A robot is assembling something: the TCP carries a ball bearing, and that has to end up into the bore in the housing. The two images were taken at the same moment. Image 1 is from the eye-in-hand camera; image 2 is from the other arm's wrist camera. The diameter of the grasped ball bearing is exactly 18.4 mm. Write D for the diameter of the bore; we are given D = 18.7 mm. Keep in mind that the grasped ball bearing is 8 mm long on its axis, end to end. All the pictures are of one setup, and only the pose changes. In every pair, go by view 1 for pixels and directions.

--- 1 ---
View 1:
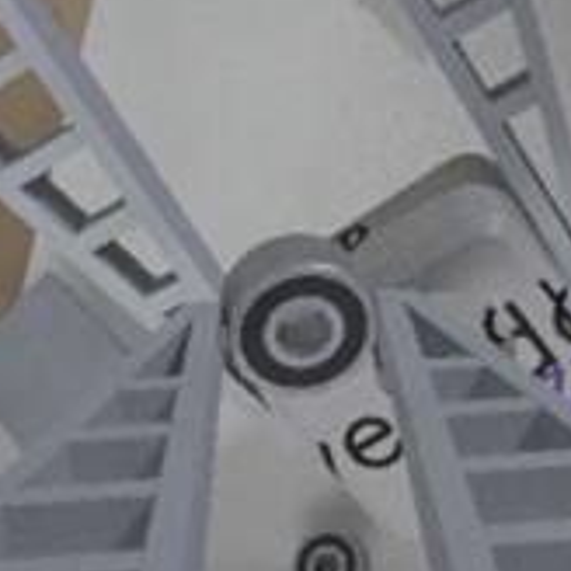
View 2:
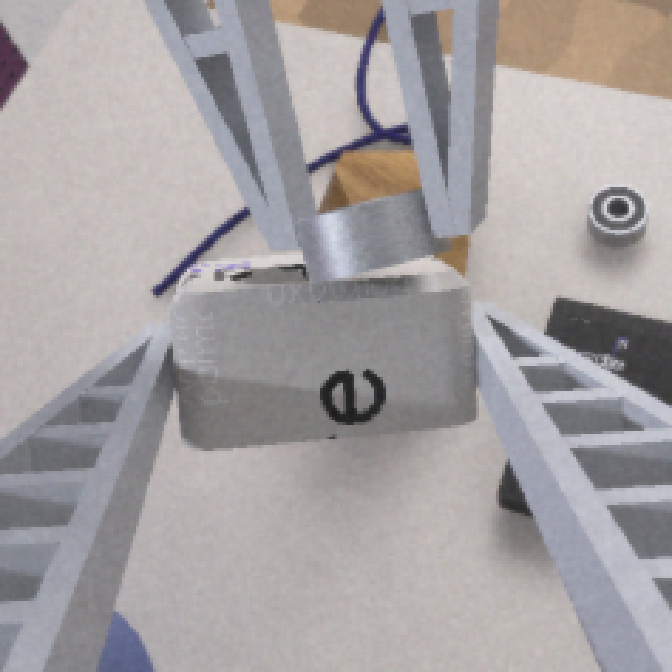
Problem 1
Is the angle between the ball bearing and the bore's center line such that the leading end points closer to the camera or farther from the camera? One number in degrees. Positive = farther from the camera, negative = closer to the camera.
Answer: -1.3
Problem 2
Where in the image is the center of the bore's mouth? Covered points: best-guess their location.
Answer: (443, 355)
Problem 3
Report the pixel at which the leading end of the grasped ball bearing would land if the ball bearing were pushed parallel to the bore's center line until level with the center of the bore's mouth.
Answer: (293, 289)

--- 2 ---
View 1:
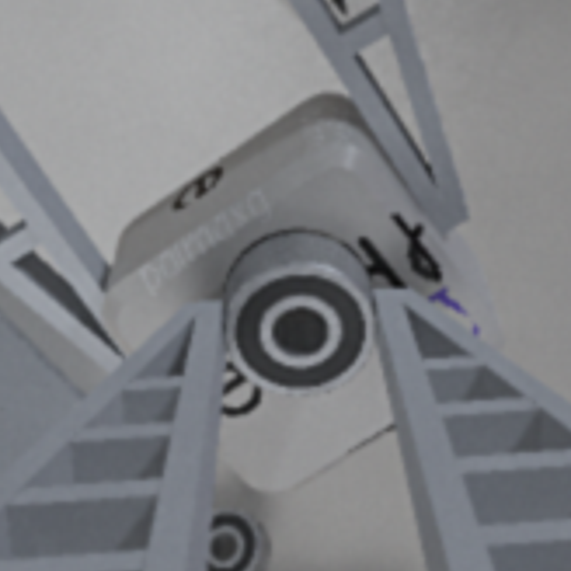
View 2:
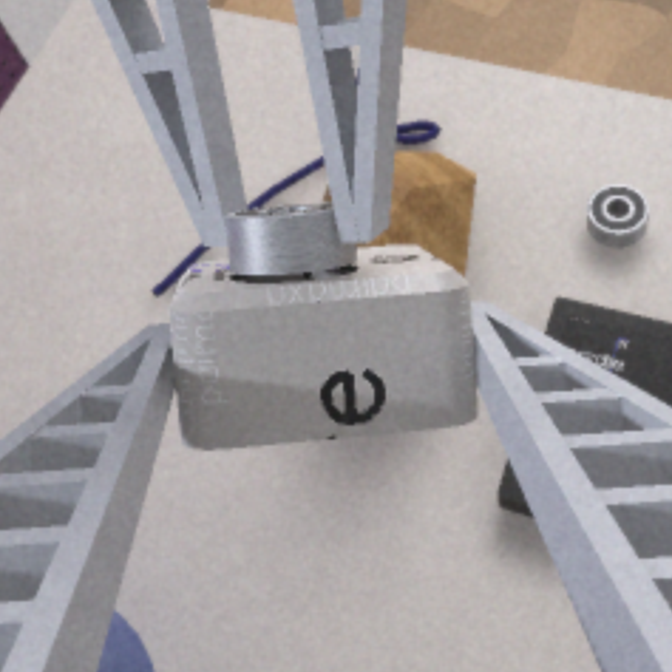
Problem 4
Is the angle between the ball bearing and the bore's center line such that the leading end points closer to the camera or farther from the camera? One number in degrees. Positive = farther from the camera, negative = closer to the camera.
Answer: 0.0
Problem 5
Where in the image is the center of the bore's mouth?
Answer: (298, 295)
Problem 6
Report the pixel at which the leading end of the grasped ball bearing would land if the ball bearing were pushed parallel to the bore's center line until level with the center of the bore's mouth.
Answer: (298, 295)

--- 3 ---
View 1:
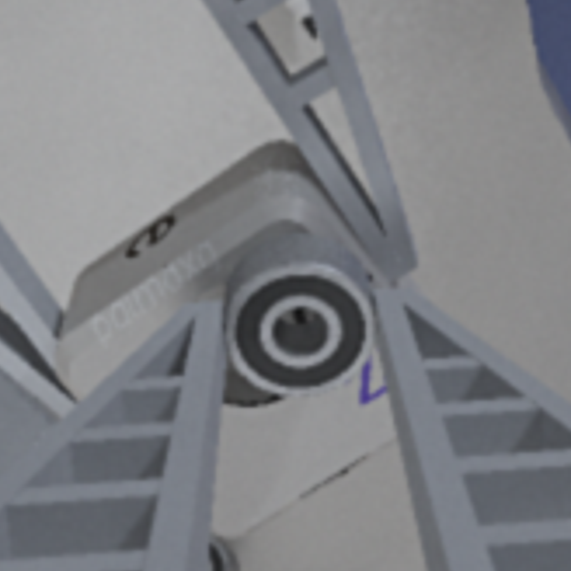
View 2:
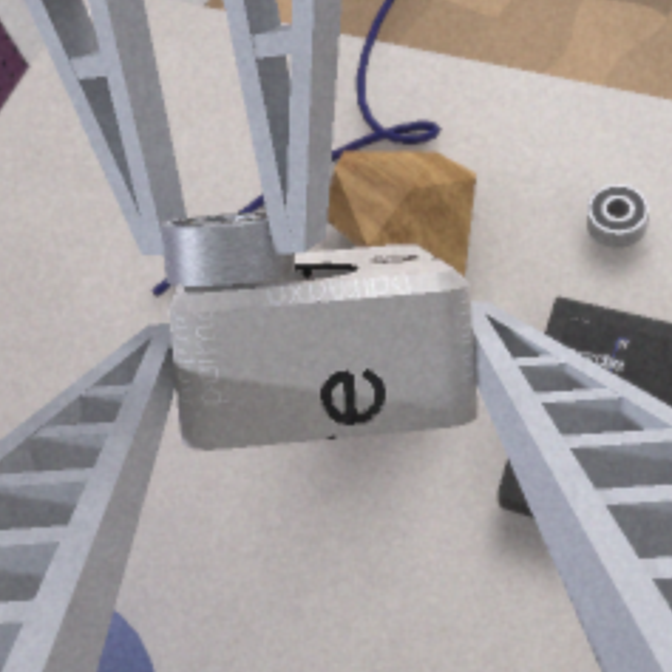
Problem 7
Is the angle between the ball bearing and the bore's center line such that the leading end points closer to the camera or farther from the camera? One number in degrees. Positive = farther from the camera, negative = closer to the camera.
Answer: 0.0
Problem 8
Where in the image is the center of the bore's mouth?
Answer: (248, 344)
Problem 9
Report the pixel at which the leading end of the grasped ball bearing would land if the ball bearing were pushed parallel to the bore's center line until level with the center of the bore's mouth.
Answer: (298, 297)

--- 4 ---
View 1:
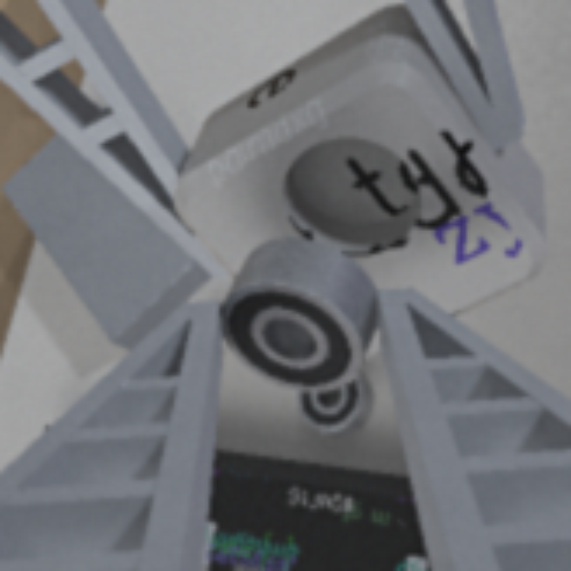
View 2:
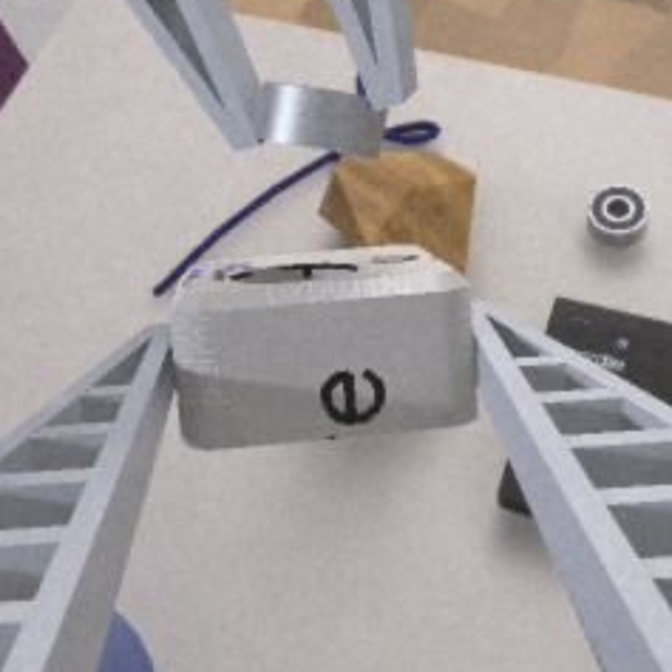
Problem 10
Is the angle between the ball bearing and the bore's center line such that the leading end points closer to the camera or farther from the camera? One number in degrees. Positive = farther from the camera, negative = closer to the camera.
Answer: -10.5
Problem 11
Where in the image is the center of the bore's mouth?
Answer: (351, 198)
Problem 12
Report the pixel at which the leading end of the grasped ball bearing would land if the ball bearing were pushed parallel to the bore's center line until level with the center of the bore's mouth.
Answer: (328, 218)

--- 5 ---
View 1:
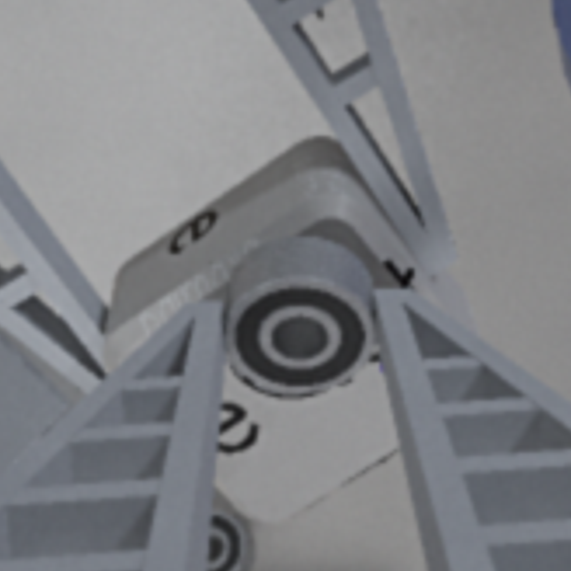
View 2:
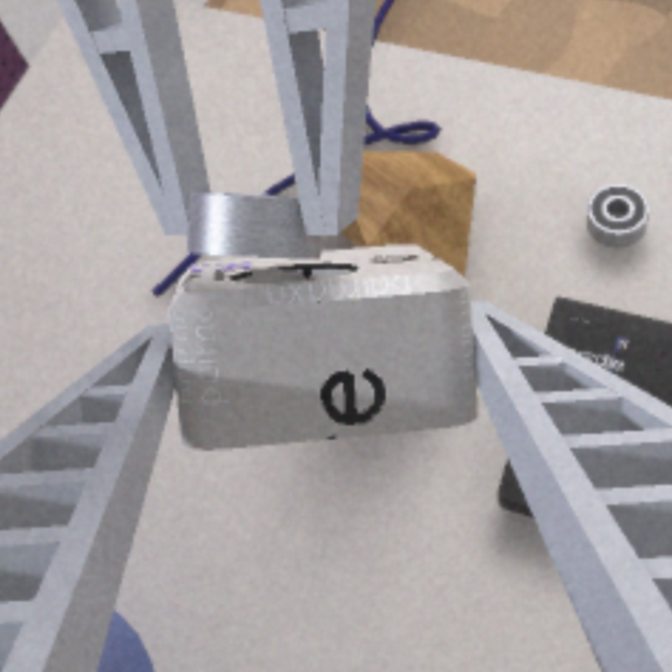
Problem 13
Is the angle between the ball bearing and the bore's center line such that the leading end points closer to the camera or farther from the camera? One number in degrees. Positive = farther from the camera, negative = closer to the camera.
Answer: -8.9
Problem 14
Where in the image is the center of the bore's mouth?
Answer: (293, 338)
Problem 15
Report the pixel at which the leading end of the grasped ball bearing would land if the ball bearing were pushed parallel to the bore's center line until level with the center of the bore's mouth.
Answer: (298, 280)
